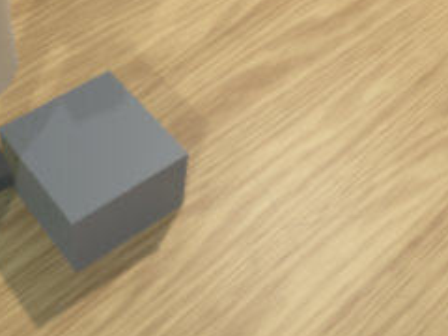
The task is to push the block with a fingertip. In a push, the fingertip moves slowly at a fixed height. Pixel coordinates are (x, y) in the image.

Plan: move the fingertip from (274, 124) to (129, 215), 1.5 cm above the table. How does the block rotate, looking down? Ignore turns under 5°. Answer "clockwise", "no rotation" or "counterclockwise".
clockwise

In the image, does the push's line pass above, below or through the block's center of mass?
Below it

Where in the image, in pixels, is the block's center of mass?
(93, 167)
